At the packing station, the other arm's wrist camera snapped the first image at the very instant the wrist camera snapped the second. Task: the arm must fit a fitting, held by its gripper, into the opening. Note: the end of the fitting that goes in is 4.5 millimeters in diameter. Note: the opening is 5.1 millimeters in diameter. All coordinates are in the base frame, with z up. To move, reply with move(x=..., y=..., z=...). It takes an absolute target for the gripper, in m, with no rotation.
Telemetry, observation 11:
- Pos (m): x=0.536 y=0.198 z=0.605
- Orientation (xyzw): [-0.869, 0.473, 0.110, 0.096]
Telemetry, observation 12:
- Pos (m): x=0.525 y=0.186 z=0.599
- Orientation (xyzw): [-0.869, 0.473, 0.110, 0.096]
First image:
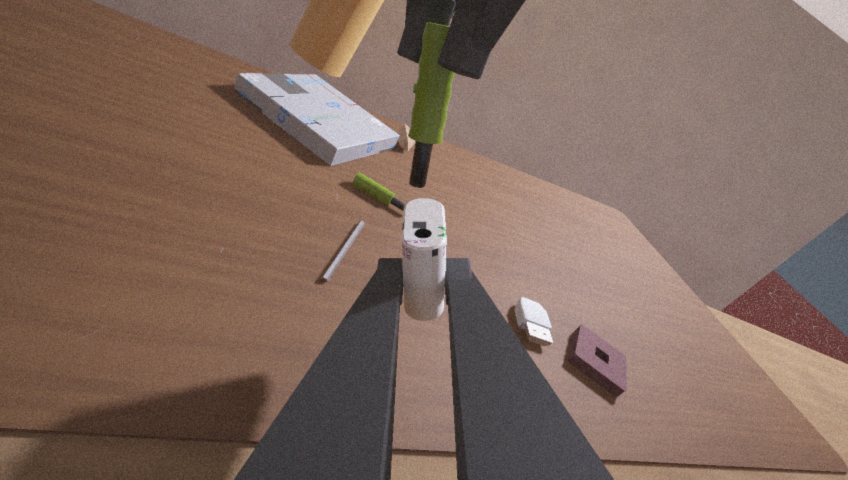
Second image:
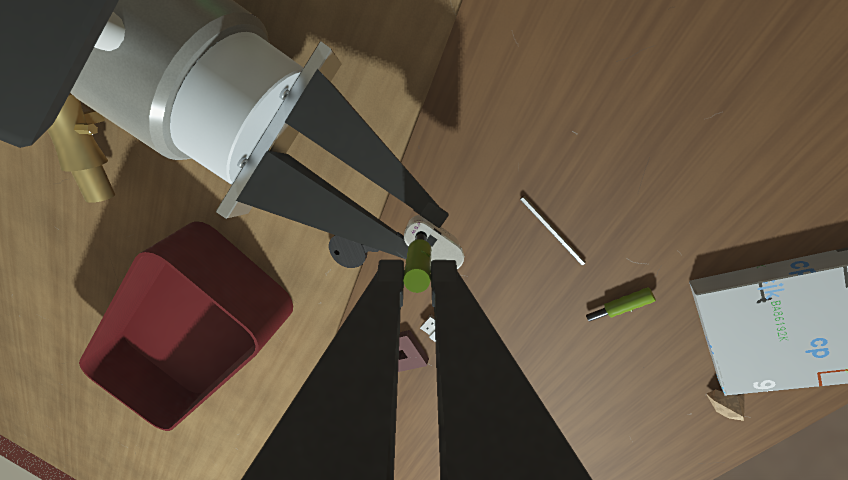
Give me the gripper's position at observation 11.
x=0.536 y=0.198 z=0.605
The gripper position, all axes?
x=0.525 y=0.186 z=0.599
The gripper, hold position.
move(x=0.525, y=0.186, z=0.599)
